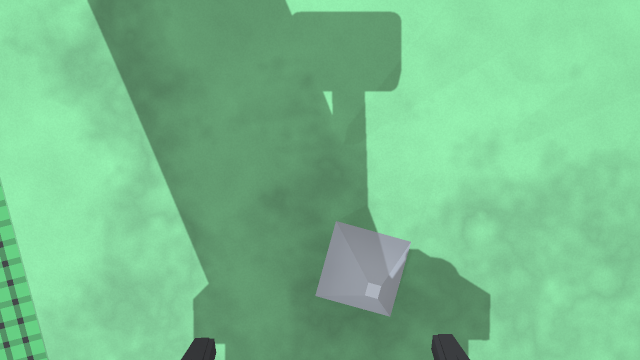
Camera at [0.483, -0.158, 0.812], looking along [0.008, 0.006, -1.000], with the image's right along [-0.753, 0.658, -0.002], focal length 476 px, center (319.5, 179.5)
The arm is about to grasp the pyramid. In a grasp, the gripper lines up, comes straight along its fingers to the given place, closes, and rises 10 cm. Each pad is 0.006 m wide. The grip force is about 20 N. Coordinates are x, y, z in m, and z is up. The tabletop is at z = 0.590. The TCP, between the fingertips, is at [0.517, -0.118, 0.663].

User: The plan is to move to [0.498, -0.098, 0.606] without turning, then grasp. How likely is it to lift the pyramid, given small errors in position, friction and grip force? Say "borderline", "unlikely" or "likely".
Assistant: borderline

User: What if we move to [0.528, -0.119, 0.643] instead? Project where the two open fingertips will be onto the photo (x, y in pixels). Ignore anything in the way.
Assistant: [201, 344] and [392, 341]

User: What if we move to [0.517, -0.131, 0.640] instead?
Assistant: [204, 294] and [392, 291]

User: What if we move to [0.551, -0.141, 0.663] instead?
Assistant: [86, 359] and [302, 356]

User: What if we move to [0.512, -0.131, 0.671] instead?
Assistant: [190, 309] and [419, 306]

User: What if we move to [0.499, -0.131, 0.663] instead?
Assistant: [230, 274] and [447, 271]

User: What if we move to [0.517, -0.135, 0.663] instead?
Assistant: [178, 302] and [394, 299]

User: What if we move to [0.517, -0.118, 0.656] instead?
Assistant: [219, 337] and [427, 334]

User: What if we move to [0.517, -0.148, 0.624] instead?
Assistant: [186, 252] and [358, 249]
